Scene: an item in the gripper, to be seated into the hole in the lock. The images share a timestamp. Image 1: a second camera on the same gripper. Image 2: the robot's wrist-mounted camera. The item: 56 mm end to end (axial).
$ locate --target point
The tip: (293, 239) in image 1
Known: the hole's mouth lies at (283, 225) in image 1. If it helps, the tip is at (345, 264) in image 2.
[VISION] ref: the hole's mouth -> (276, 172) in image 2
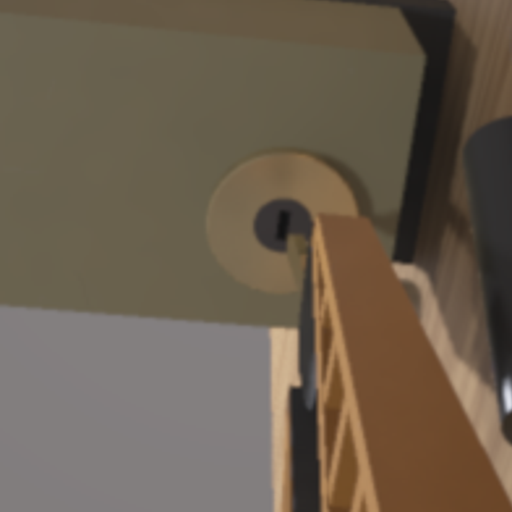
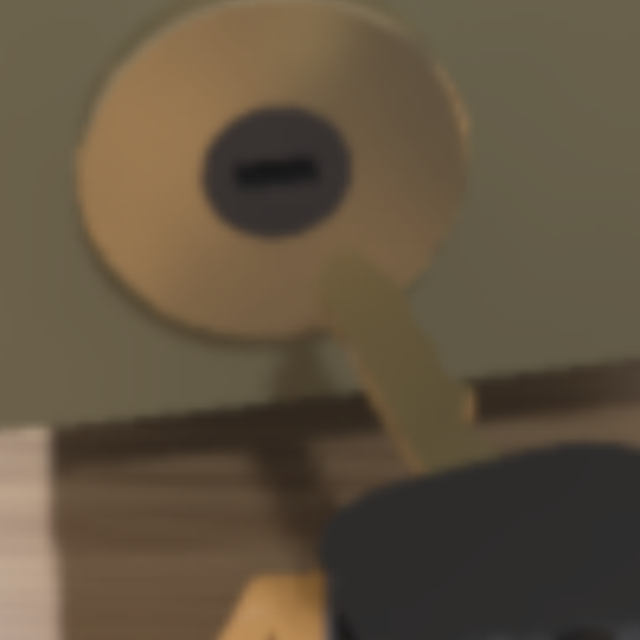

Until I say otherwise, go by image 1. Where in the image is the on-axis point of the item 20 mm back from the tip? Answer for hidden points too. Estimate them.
(305, 270)
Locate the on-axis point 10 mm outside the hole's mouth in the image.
(285, 247)
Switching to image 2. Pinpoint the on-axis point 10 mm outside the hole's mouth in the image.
(288, 233)
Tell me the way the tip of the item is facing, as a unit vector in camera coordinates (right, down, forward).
[-0.33, -0.44, 0.84]
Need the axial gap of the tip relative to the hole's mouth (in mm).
14.3
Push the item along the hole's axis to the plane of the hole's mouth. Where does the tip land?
(324, 176)
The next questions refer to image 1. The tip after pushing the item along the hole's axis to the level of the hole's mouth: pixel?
(289, 208)
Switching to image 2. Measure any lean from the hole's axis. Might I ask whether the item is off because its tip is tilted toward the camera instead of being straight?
Yes
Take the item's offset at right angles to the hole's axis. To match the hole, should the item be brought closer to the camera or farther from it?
Closer
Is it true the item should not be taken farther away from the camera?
Yes
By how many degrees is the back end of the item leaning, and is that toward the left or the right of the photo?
10°, toward the right.
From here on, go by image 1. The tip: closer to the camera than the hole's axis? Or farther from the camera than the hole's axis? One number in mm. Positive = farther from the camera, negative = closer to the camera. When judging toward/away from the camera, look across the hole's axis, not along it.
-3.6
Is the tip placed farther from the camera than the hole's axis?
No
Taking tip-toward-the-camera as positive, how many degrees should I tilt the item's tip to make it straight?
10 degrees
